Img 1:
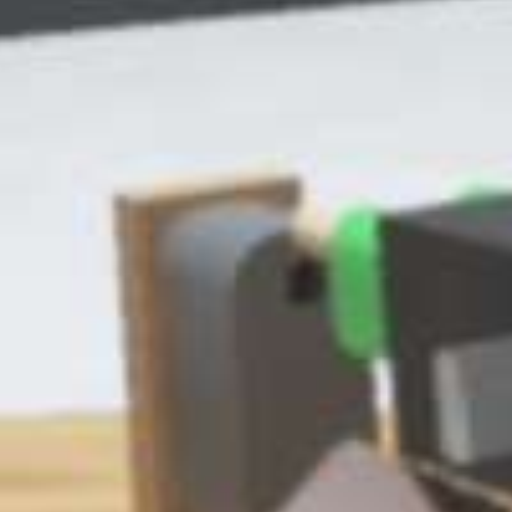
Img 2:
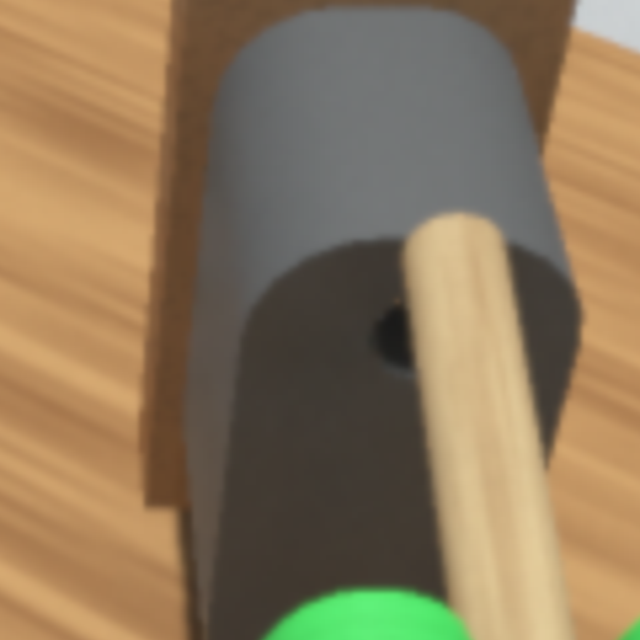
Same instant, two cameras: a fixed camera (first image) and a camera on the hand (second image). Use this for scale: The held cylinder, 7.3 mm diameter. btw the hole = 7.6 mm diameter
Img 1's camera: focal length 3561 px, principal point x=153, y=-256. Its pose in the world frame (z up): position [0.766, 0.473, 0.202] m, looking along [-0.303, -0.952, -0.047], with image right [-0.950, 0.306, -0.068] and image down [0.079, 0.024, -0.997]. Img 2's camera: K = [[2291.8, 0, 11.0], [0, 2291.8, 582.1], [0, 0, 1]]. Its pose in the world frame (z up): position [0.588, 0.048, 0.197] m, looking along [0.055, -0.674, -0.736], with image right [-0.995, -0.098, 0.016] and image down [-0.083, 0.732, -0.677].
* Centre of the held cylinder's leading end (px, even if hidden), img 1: x=308, y=226
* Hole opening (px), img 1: x=306, y=284
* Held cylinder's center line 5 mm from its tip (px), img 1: x=320, y=231
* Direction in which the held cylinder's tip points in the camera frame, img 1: [-0.38, -0.04, 0.93]
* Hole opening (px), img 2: x=424, y=337
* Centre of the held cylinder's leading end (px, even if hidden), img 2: x=452, y=246
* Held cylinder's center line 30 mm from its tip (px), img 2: x=500, y=550
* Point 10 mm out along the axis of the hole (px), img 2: x=442, y=427
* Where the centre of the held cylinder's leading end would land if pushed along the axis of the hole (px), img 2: x=449, y=235
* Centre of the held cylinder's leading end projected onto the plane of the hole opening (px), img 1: x=305, y=225
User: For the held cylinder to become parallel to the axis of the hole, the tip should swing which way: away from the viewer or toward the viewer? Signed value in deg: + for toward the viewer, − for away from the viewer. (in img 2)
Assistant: -0.6
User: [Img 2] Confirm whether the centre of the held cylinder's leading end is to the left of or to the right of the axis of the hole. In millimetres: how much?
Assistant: Right, 3.4 mm
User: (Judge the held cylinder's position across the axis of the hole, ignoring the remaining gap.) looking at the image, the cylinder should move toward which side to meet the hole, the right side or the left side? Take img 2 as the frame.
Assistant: the left side
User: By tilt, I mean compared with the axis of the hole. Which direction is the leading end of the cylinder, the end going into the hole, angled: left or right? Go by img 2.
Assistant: right
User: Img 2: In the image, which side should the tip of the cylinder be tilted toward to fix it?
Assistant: Left
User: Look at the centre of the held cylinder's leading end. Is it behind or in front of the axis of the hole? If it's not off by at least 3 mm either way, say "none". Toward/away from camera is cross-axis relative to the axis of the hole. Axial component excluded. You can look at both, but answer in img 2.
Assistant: In front
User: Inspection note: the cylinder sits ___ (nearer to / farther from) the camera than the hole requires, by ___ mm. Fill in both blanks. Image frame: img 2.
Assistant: Nearer to, 9.3 mm
